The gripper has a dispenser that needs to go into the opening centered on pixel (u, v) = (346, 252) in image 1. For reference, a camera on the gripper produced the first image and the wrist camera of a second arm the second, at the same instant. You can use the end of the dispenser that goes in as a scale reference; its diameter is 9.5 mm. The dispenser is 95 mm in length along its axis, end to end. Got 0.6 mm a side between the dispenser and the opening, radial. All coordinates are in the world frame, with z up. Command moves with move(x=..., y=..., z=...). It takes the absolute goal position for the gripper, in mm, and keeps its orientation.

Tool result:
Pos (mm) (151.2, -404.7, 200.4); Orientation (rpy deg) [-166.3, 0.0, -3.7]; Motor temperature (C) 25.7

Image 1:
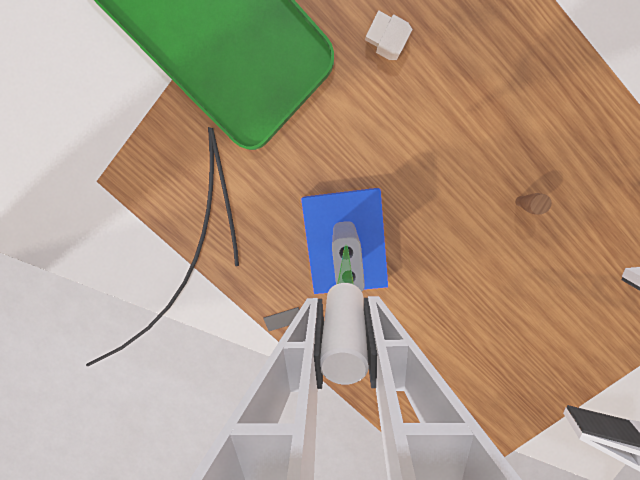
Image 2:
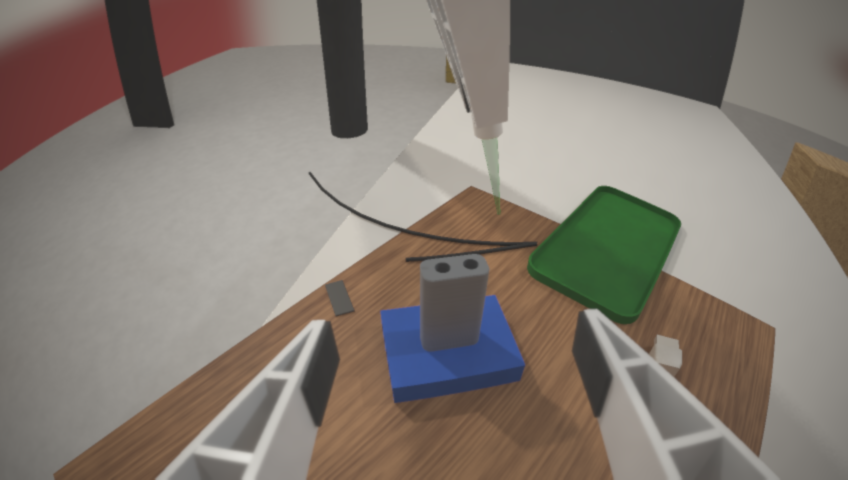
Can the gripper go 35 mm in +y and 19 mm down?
move(x=151.2, y=-369.7, z=181.4)
